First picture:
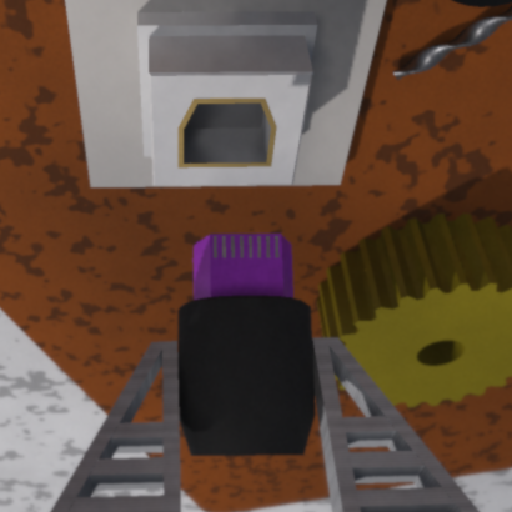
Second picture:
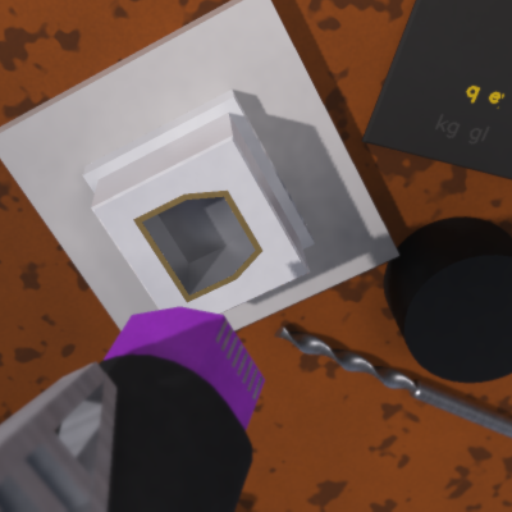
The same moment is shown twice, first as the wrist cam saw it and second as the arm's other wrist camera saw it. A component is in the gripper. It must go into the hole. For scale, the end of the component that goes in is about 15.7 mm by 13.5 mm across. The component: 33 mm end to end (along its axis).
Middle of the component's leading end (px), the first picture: (242, 245)
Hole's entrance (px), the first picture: (227, 134)
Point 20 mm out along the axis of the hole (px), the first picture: (234, 212)
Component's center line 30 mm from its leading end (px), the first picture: (246, 432)
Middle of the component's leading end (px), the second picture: (202, 351)
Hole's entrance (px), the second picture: (202, 241)
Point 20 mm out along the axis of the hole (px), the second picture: (206, 313)
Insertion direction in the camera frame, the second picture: [0.00, -0.37, 0.93]
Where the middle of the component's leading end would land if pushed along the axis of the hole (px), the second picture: (197, 249)
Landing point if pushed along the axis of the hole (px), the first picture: (231, 140)
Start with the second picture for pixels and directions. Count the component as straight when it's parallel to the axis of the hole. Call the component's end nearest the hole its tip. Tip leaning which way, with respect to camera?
Toward the camera.
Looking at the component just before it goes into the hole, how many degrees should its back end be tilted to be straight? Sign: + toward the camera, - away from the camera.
+11°
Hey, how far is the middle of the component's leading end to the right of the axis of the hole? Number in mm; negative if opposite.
-1
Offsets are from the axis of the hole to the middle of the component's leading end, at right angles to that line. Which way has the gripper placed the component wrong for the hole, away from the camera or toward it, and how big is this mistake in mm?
Away from the camera, 1 mm.
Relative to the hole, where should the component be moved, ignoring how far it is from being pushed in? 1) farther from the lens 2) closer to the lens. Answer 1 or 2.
2
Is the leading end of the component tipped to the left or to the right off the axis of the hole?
Right
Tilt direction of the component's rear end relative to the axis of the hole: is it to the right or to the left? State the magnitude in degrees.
Left, 23 degrees
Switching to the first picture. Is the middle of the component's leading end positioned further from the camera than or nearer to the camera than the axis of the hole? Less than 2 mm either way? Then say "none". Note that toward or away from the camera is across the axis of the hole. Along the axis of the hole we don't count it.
none
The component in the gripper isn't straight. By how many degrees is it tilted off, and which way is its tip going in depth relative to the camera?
25°, tip toward the camera
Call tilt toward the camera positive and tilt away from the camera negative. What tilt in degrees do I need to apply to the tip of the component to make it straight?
-25°
